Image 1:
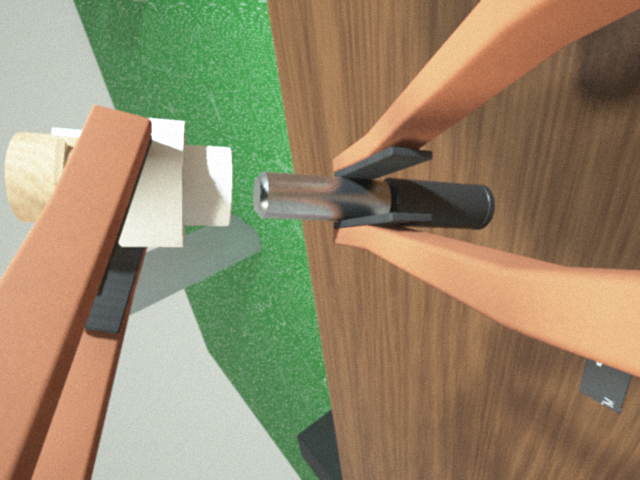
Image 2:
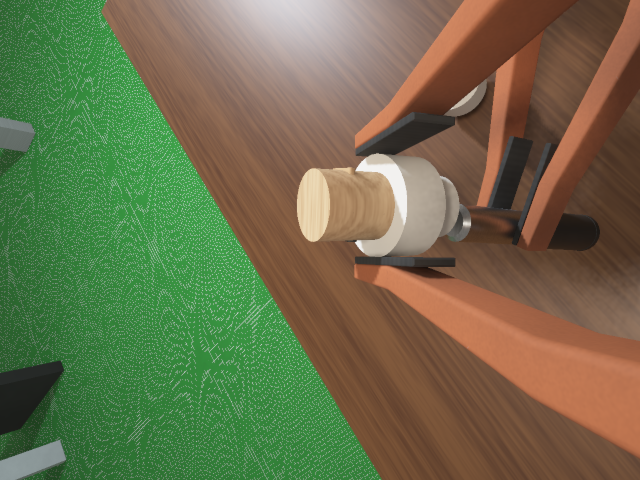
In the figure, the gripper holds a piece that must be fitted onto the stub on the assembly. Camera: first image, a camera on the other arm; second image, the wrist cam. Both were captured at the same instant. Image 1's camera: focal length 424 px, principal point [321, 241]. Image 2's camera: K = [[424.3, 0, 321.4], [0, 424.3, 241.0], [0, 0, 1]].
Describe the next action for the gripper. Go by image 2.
Swing the piece's tail end 4° up in the image, pivoting on its leading end. Shift the piece 0.0054 m down in the image. Then guide it straight on.
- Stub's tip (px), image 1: [256, 194]
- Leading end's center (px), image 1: [229, 187]
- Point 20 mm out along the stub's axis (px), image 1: [190, 190]
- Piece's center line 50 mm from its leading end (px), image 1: [36, 178]
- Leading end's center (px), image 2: [436, 206]
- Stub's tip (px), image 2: [452, 222]
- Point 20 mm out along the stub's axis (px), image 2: [413, 219]
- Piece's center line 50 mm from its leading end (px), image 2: [319, 205]
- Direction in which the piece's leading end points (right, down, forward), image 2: [0.88, -0.03, 0.47]
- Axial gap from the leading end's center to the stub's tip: 0.0094 m
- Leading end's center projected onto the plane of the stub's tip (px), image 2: [454, 208]
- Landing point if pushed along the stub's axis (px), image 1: [260, 189]
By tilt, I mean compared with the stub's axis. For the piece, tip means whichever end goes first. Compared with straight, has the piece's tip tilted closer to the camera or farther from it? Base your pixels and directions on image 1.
Closer to the camera.
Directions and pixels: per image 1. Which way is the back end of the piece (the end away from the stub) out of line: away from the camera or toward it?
Away from the camera
